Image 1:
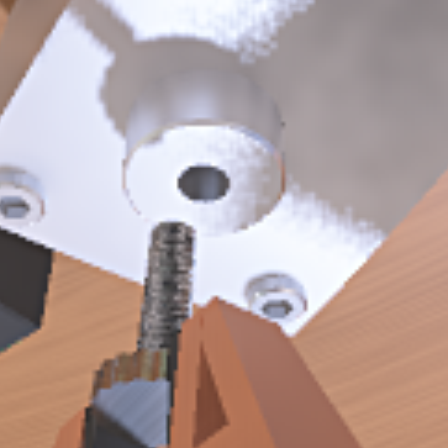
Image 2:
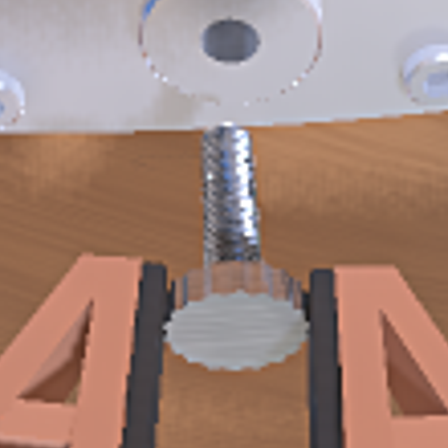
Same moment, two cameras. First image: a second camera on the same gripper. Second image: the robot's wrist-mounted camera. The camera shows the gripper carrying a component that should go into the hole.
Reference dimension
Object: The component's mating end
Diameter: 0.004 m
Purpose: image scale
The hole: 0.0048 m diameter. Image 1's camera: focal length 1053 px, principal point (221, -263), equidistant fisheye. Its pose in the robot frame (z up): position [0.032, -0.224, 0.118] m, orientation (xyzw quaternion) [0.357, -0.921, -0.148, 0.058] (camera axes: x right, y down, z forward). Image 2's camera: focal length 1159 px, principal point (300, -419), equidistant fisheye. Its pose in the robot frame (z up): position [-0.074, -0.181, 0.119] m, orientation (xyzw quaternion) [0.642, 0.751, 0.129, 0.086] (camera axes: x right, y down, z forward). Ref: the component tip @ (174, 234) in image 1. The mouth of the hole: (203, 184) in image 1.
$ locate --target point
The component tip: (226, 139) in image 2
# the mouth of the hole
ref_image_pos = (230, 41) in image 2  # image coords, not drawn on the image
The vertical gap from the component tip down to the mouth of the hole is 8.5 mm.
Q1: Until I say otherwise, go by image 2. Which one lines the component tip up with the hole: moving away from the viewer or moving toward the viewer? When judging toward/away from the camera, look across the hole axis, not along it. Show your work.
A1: Image 2: tip at (226, 139), hole at (230, 41)
Image 1: tip at (174, 234), hole at (203, 184)
Let g be the gap along the axis, d the offset away from image 2's camera, and s the offset to the right in image 2
s ≈ -0.1 mm
In image 2 it looks 7.8 mm out along the axis: 0.65 g + 0.76 d = 7.8
In image 1 it looks 4.5 mm out along the axis: 0.68 g - 0.42 d + 0.61 s = 4.5
Solving: g = 8.5 mm, d = 3.0 mm
Final answer: toward
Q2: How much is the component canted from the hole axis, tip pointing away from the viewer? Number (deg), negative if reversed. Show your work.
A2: If it were straight, the component would be seen about 45° from end-on
It's seen about 46° from end-on
Its tail end leans 46 - 45 = 1° away from the viewer, so its tip points toward the viewer
Final answer: -1
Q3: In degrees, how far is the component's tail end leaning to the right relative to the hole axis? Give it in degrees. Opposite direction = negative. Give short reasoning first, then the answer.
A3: Tip at (226, 139)
10 mm back along its center line: (231, 237)
If it were straight, that would be at (224, 236)
The difference has a component of 6.8 px to the right
At about 14.29 px/mm, that's 6.8 / 14.29 = 0.5 mm
Its tail end leans asin(0.5 / 10) = 3° that way, so its tip points to the left
Final answer: +3
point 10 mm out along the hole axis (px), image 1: (202, 261)
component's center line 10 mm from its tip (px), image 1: (165, 325)
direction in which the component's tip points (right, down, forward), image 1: [0.03, -0.34, 0.94]
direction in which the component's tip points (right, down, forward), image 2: [-0.08, -0.31, 0.95]
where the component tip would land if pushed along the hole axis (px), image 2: (228, 68)
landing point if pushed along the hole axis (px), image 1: (177, 169)
